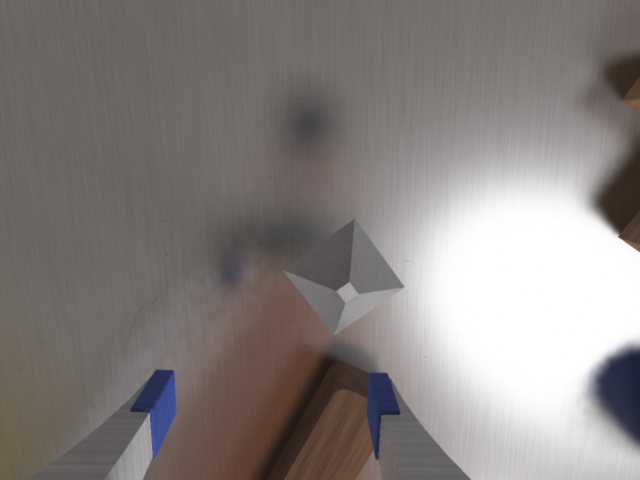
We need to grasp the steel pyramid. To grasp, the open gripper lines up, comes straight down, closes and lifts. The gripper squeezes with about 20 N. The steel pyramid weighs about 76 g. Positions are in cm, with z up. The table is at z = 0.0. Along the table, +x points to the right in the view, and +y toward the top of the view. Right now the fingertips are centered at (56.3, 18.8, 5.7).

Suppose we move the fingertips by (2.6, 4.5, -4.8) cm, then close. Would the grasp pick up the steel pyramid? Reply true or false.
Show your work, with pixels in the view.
Open fingertips: (268, 222) and (420, 225)
Their height above the table: 0.8 cm
Way in: clear.
Between the pads: nothing. They close 0.3 cm short of it.
Answer: false

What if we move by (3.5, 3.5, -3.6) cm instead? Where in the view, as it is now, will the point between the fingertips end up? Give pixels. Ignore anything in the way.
(369, 255)

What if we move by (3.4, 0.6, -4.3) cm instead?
(363, 319)
